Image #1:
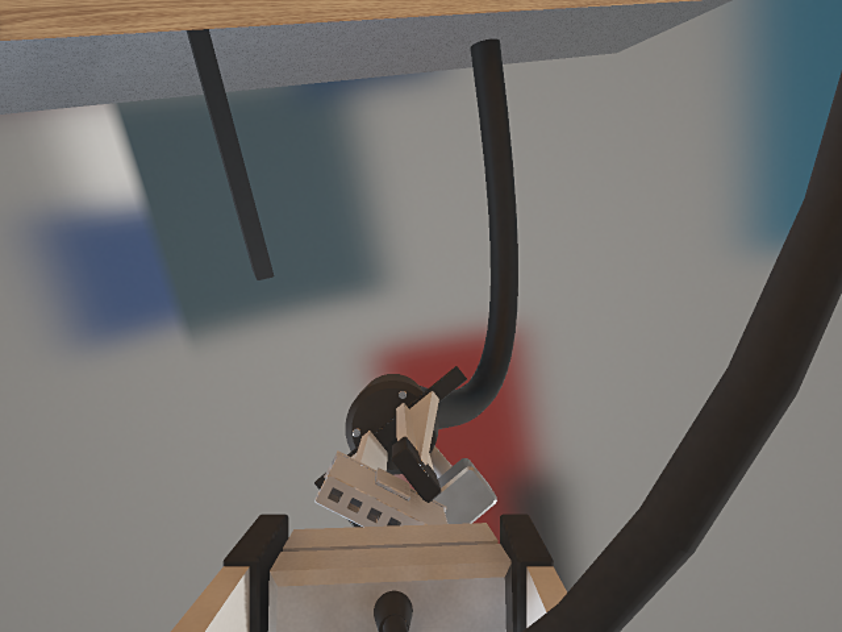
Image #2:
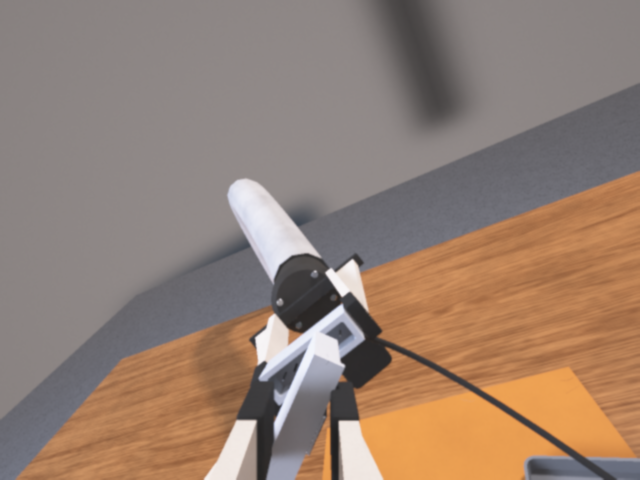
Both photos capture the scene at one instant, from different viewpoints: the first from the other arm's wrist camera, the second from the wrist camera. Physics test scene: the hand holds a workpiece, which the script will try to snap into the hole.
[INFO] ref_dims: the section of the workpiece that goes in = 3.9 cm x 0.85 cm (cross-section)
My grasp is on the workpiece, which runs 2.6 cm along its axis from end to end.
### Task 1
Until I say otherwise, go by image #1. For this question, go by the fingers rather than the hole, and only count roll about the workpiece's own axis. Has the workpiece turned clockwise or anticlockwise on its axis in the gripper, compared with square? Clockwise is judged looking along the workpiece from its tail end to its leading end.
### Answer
clockwise
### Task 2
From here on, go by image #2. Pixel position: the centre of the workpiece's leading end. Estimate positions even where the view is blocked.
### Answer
x=304, y=387
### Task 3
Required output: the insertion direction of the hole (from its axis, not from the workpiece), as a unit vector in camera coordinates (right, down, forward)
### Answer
[0.06, 0.01, 1.00]
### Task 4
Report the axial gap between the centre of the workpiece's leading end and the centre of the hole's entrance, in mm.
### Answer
22.4
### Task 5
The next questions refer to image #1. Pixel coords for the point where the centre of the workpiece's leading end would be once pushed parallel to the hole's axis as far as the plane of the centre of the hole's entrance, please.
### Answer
x=383, y=551
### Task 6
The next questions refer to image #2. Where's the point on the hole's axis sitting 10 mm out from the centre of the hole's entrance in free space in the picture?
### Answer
x=309, y=368
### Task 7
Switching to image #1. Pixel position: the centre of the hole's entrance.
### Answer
x=391, y=557
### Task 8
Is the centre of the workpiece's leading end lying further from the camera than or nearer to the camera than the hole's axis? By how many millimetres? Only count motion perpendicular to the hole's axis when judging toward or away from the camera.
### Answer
1.3 mm nearer
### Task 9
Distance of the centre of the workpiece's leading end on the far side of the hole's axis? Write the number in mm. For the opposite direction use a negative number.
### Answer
-1.3
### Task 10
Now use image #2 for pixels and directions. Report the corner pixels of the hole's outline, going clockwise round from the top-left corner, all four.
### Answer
x=266, y=379, x=342, y=320, x=356, y=338, x=280, y=397
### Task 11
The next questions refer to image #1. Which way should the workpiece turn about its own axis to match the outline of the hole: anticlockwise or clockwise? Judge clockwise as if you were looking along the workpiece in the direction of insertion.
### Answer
clockwise
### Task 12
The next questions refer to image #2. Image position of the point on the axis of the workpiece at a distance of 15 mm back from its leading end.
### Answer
x=301, y=408
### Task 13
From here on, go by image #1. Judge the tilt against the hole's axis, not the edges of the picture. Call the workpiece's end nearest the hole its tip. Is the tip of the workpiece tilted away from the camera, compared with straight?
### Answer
Yes
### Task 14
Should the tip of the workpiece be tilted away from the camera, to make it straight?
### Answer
No
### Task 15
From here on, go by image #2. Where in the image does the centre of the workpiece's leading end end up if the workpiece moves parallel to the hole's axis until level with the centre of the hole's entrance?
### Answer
x=309, y=364
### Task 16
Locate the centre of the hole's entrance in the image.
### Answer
x=311, y=359
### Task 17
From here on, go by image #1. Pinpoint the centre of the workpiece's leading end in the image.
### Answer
x=383, y=520
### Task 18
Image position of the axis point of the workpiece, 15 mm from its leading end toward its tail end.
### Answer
x=385, y=501
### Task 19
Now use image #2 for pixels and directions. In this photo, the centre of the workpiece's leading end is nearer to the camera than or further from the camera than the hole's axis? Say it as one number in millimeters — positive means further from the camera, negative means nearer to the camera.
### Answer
2.2
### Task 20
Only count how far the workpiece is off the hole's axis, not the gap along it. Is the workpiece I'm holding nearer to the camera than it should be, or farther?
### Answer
It's farther than it should be.
